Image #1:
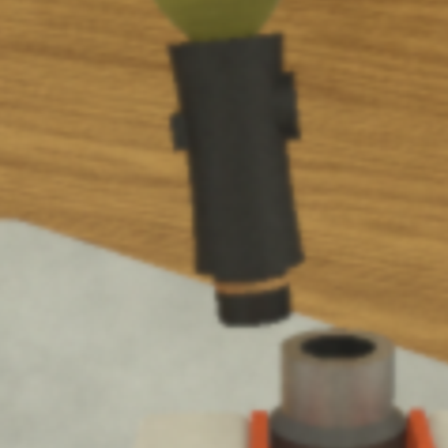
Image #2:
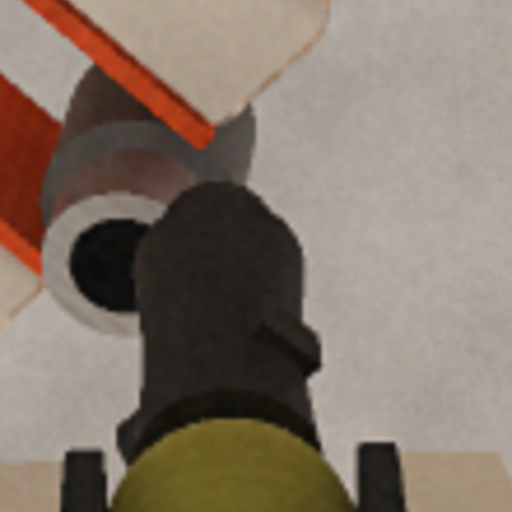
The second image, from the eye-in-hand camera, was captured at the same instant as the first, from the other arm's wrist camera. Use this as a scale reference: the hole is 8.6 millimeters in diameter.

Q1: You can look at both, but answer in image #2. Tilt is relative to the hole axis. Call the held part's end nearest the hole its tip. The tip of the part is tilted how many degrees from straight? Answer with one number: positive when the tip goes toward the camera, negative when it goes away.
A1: -2°
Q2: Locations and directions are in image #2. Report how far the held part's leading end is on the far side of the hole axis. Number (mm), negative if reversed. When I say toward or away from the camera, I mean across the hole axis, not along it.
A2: -7
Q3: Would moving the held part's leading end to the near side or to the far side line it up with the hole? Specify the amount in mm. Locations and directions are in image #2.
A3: 7 mm to the far side
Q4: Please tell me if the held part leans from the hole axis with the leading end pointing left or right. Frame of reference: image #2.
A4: Left
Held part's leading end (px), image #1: x=255, y=318
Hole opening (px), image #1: x=337, y=346
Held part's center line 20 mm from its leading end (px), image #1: x=235, y=134
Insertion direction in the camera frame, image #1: [0.00, 0.91, 0.41]
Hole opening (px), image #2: x=124, y=267
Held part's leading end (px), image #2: x=217, y=228
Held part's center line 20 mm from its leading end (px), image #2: x=224, y=382
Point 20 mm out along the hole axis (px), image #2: x=83, y=419
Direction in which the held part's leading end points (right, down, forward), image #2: [-0.01, -0.59, 0.81]
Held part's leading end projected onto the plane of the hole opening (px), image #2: x=221, y=208
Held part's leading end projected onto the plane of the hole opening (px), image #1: x=256, y=342
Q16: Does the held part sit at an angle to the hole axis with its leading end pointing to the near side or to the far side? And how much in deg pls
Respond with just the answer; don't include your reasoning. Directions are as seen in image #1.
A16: 5 degrees to the near side
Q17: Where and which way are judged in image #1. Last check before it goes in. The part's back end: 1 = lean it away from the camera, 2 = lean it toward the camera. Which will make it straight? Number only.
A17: 2
